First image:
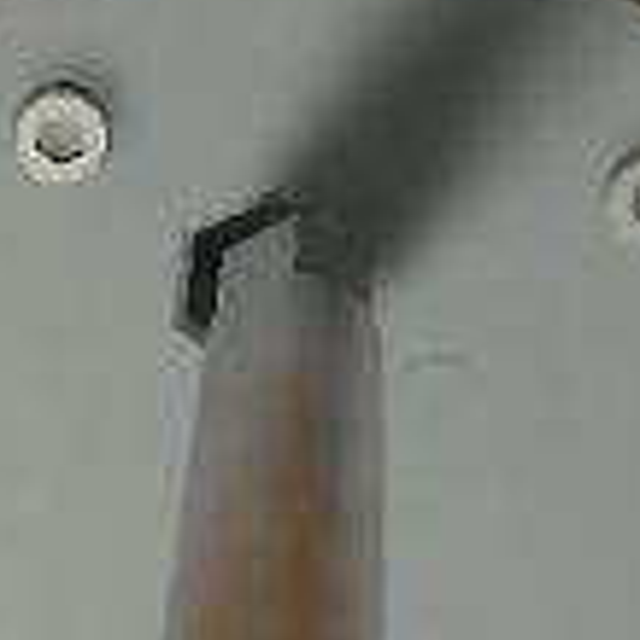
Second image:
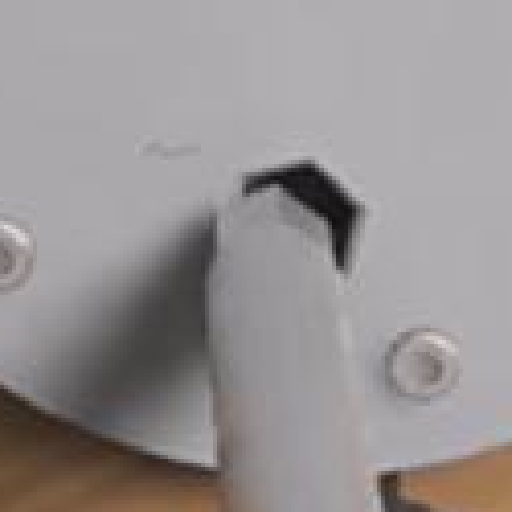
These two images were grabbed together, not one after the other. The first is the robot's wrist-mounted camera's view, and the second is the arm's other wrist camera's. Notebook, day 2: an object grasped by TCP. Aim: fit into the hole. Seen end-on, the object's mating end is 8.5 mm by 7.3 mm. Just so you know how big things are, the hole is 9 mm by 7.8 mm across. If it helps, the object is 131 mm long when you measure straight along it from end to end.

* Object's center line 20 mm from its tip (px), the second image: (279, 340)
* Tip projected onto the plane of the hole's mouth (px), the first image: (296, 276)
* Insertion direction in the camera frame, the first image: [-0.03, -0.41, 0.91]
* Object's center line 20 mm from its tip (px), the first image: (288, 433)
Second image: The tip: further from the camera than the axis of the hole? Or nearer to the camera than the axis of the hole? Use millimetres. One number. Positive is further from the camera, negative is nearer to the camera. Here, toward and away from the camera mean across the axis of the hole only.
0.4
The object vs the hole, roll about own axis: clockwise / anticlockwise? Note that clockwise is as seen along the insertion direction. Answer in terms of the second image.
Anticlockwise
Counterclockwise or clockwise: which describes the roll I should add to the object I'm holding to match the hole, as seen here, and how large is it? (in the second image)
Clockwise, 7°.
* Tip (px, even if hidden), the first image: (298, 290)
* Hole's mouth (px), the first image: (266, 286)
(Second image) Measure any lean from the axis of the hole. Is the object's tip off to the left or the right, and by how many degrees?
The left, 4°
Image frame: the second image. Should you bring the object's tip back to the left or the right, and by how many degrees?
The right, 4°
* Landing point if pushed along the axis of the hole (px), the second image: (269, 232)
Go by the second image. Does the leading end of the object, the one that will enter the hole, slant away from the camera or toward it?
away
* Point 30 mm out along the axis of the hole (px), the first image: (288, 482)
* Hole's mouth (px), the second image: (292, 228)
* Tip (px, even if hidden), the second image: (268, 244)
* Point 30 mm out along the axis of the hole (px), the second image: (280, 391)
